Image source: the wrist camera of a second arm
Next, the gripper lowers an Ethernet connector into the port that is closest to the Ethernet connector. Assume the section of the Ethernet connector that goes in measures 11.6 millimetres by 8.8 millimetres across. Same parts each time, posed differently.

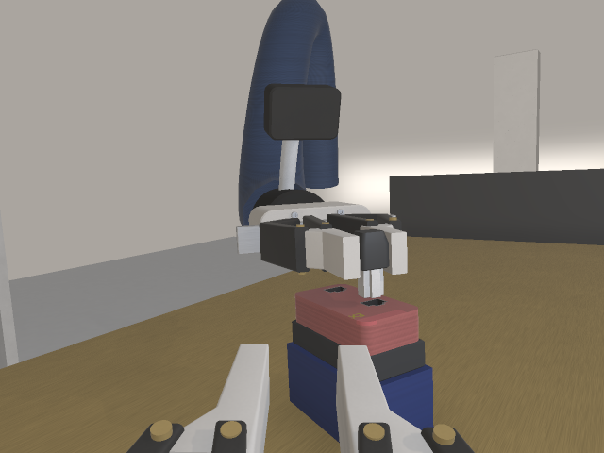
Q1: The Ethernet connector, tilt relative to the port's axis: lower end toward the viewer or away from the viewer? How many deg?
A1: 0°
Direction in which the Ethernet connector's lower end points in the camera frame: [0.04, 0.99, 0.11]

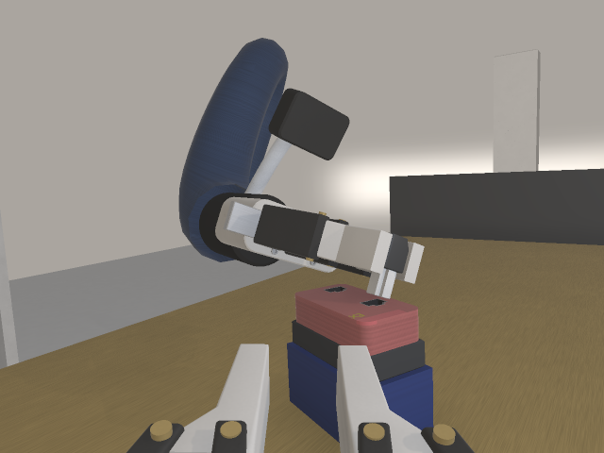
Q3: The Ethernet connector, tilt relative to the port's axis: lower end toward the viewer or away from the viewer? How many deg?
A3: Toward, 14°
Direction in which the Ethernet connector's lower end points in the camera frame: [-0.27, 0.96, -0.08]

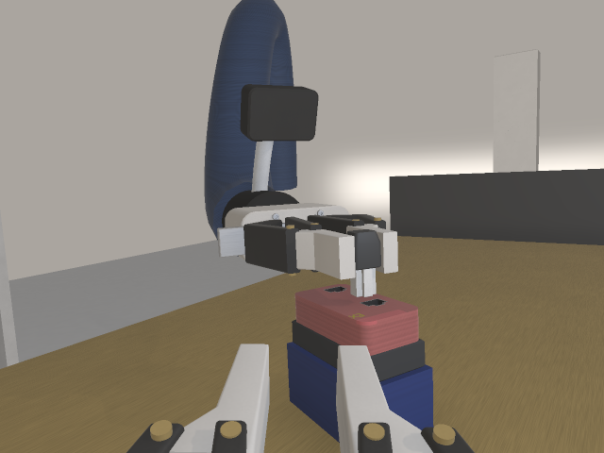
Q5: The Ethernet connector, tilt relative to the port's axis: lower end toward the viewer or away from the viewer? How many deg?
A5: 0°
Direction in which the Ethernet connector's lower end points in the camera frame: [0.04, 0.99, 0.11]

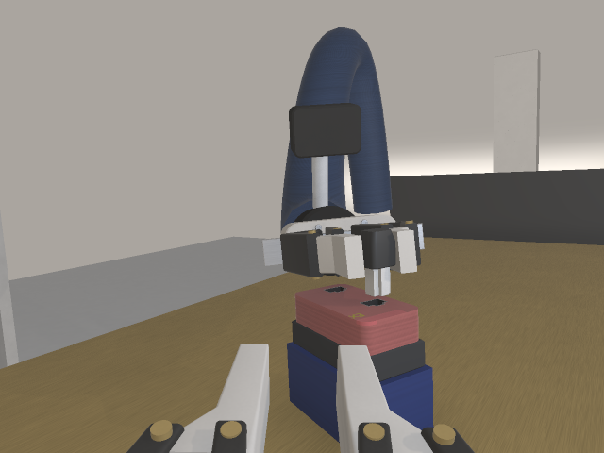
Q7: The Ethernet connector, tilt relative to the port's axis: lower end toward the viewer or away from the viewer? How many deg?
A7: 0°
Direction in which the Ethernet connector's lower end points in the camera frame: [0.04, 0.99, 0.11]

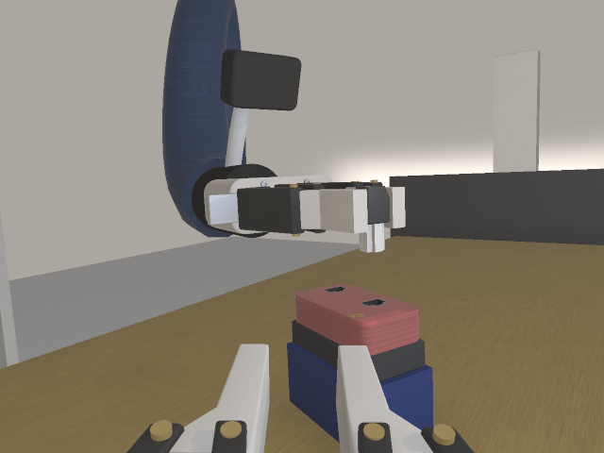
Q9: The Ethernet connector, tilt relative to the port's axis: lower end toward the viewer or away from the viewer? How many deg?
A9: 0°
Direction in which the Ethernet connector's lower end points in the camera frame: [0.04, 0.99, 0.11]

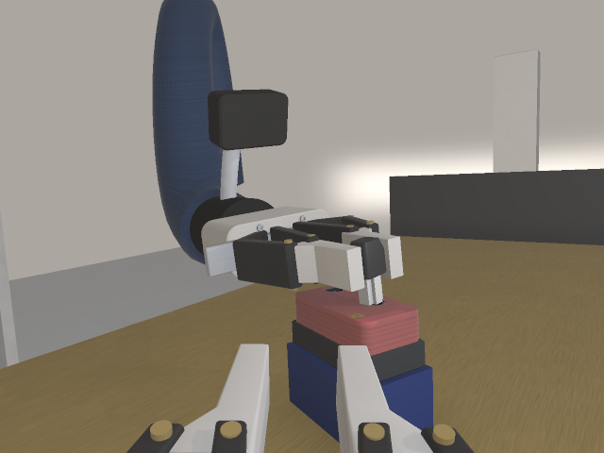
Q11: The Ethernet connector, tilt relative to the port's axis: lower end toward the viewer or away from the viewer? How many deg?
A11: Away, 4°
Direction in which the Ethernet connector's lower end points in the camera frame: [0.13, 0.98, 0.17]

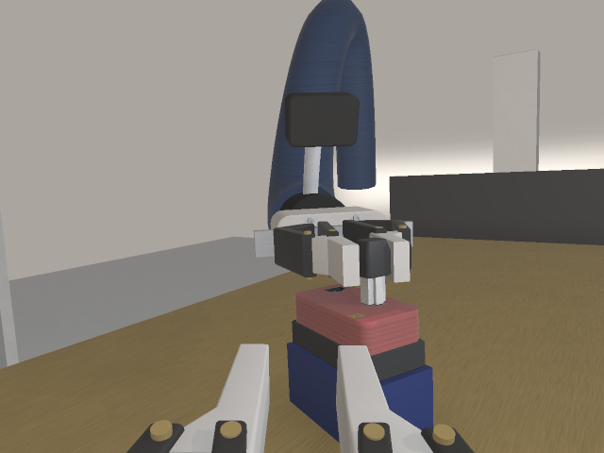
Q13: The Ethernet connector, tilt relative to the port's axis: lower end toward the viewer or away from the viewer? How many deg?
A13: 0°
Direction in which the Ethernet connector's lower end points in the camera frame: [0.04, 0.99, 0.11]

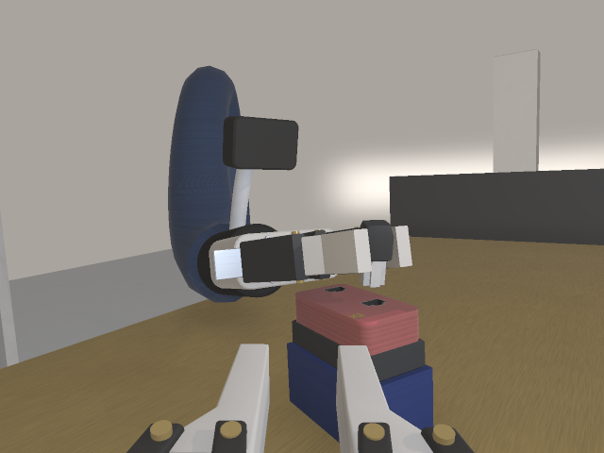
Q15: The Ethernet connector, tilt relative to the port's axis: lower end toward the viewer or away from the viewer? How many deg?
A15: Away, 10°
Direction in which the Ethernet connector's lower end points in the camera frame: [-0.02, 0.96, 0.29]
